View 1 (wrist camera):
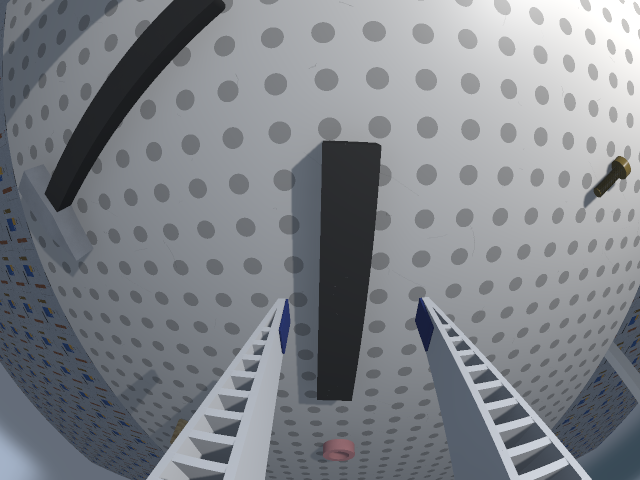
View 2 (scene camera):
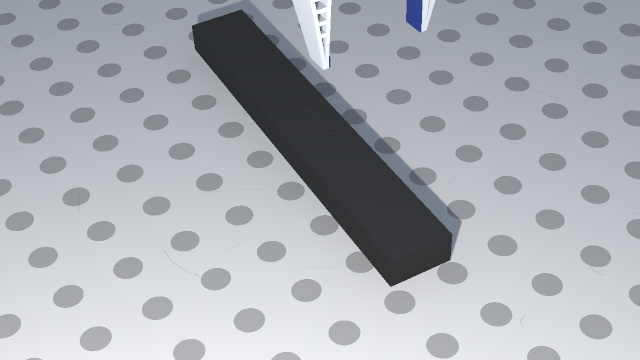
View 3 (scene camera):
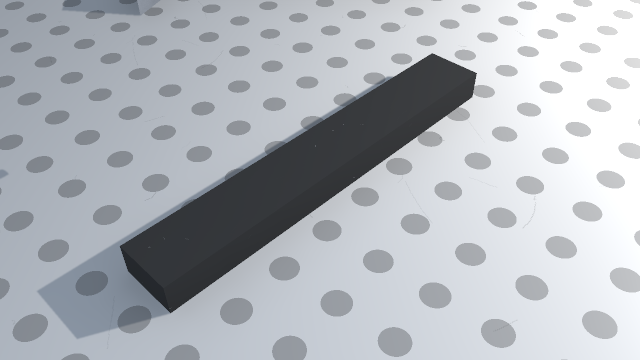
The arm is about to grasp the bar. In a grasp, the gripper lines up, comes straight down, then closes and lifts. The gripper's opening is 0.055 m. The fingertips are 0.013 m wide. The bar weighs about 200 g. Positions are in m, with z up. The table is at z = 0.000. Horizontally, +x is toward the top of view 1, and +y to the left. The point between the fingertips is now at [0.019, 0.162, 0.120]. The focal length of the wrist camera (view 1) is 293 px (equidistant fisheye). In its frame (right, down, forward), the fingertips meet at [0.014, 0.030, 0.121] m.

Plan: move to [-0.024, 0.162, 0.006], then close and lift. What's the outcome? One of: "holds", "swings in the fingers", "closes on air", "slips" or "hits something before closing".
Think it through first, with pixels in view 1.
Open fingertips: [309, 267] and [374, 267]
Their height above the table: 0.006 m
Way in: clear.
The fingers overlap it by 0.015 m from their tips.
Width at the pads: 0.039 m
Once gripped, the pads press on it head-on.
Weight: about 200 g
Center of mass: [341, 302], 0.033 m horizontally from the middle of where it's gripped
The pads can hold that.
Answer: holds

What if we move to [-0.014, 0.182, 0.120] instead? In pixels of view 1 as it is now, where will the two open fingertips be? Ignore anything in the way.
[253, 358] and [364, 361]

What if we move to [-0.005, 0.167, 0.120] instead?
[280, 348] and [396, 348]

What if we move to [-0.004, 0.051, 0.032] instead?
[452, 261] and [510, 260]

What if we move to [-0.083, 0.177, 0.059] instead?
[286, 362] and [355, 363]

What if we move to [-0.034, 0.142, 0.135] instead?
[331, 411] and [437, 404]

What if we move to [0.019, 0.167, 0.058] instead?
[293, 247] and [383, 247]

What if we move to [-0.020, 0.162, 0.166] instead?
[283, 450] and [419, 447]

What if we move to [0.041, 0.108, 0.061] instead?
[394, 217] and [478, 218]
